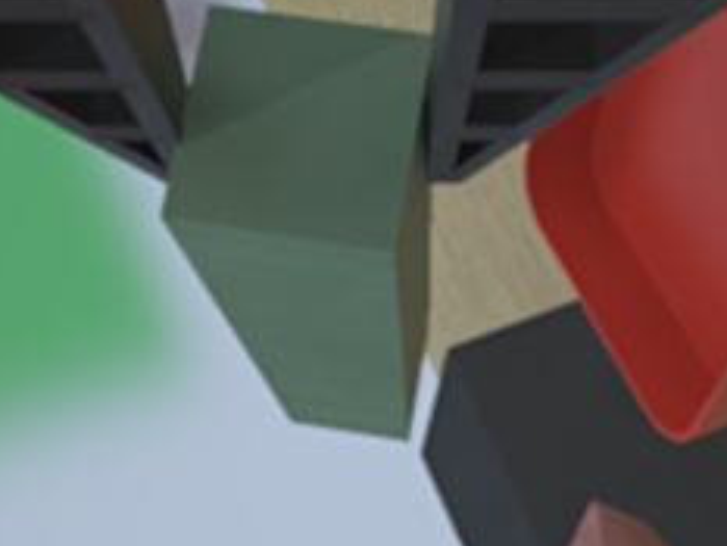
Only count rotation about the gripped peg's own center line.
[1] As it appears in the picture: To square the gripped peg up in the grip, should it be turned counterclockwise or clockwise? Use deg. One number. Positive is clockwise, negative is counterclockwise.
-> -10
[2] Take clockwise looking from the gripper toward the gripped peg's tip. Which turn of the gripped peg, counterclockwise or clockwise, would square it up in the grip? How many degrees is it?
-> 10 deg counterclockwise
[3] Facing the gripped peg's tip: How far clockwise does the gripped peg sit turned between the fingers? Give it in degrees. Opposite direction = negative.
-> -10
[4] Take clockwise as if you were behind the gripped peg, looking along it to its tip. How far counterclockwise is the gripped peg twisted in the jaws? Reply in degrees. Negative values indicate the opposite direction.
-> -10
